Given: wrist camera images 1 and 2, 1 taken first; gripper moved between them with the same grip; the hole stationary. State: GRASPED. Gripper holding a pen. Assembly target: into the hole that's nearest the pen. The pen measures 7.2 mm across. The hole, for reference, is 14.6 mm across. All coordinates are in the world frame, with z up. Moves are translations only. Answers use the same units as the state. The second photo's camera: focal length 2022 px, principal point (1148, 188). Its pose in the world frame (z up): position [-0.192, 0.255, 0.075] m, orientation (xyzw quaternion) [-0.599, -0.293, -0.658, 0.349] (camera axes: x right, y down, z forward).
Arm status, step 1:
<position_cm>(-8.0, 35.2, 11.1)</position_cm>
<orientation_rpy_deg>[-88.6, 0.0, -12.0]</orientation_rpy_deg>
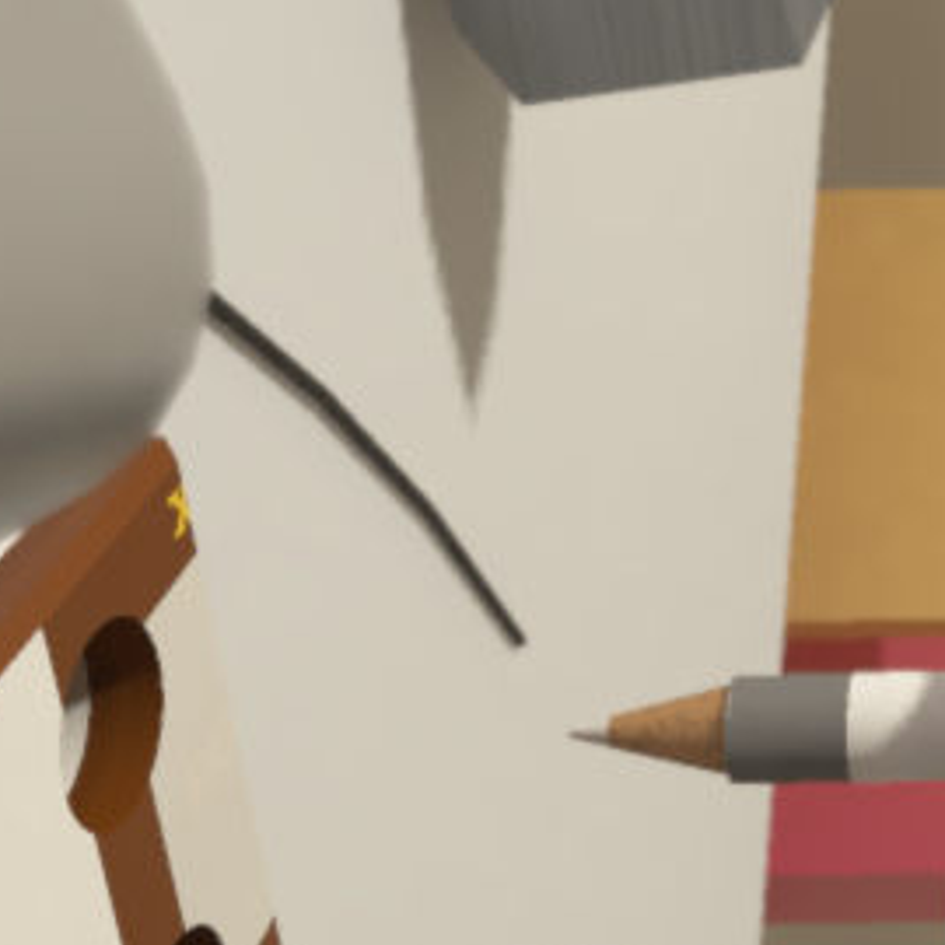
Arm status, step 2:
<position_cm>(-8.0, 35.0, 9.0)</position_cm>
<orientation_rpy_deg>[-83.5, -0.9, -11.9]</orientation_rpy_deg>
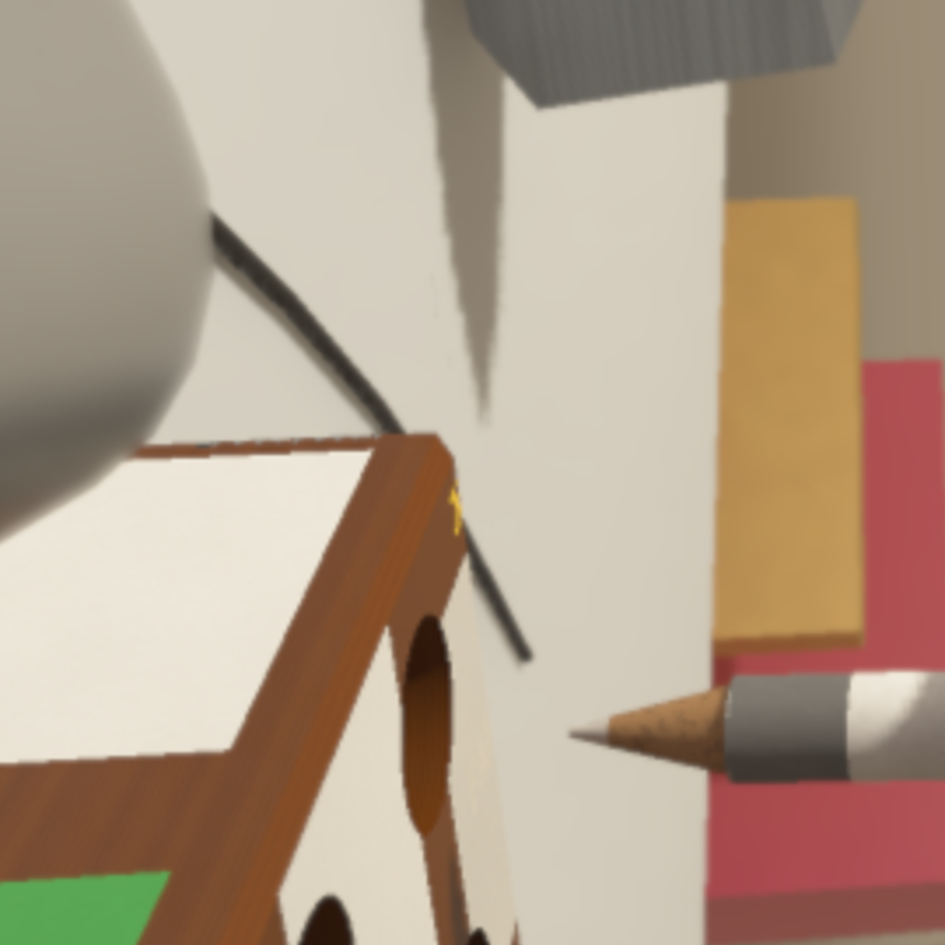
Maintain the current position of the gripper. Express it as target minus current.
(0.0, 0.0, 0.0)

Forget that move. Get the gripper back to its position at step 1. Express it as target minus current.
(0.0, 0.2, 2.1)
